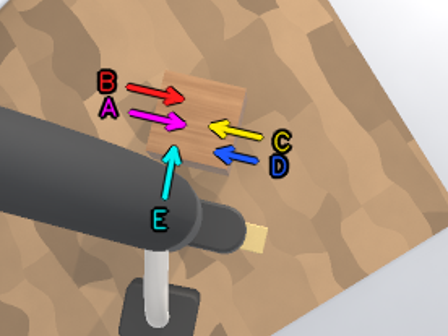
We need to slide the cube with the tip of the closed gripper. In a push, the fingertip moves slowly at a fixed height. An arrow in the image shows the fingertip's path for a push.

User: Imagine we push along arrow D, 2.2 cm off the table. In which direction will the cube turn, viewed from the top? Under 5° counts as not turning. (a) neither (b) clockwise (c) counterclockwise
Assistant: b
